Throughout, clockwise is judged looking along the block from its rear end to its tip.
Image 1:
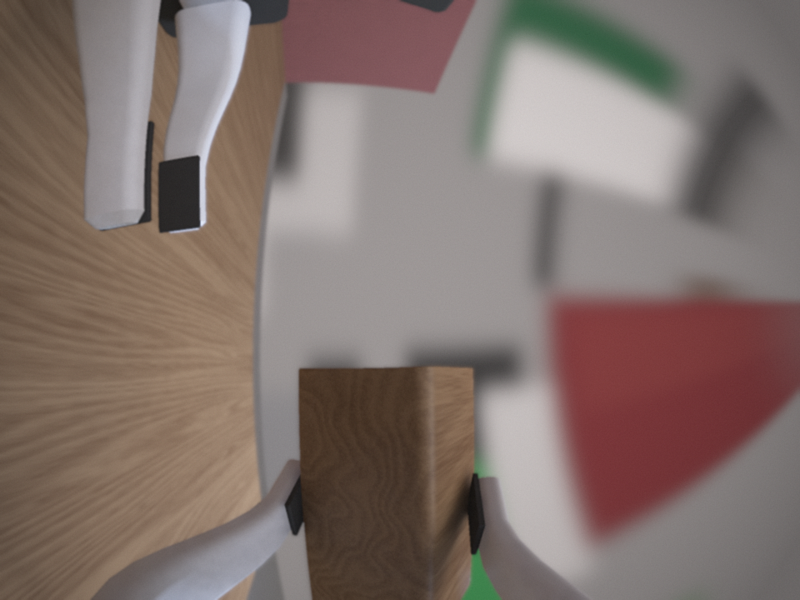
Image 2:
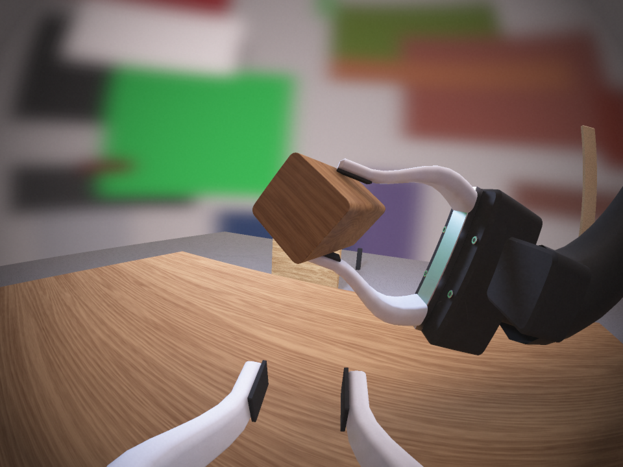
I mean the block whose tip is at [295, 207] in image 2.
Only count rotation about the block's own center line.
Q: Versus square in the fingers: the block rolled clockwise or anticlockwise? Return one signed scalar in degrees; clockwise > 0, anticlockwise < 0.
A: -22
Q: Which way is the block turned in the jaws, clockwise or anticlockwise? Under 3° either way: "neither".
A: Anticlockwise
